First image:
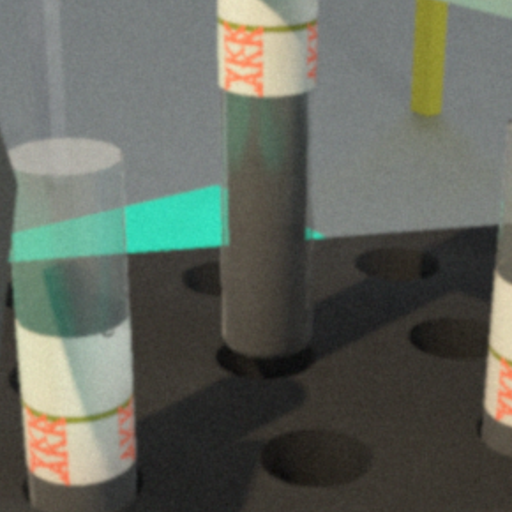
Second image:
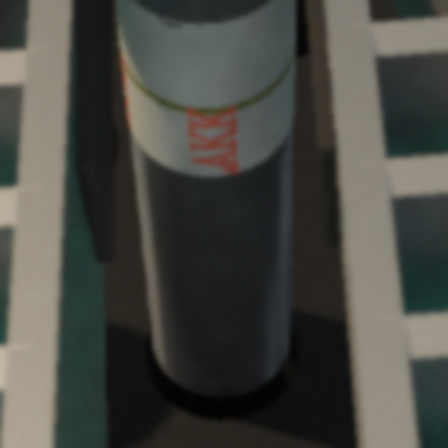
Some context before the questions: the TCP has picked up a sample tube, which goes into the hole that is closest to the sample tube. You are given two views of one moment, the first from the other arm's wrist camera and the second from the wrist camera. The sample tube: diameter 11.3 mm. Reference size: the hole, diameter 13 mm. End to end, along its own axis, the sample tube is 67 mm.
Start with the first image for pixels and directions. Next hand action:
It's lined up and straight, so slide it straight in.
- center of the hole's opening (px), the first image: (265, 356)
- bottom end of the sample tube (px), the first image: (267, 340)
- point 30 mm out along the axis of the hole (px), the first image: (266, 131)
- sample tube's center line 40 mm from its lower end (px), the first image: (267, 28)
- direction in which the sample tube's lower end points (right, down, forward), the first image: [-0.02, 0.90, 0.43]
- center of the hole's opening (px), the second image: (222, 350)
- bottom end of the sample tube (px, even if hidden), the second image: (221, 340)
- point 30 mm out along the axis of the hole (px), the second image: (213, 153)
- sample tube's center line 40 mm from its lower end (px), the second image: (208, 51)
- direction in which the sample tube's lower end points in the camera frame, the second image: [0.00, 0.55, 0.83]
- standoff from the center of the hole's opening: 2.3 mm
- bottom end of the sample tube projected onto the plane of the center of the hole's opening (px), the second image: (222, 353)
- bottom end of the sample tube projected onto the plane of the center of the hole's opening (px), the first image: (267, 356)
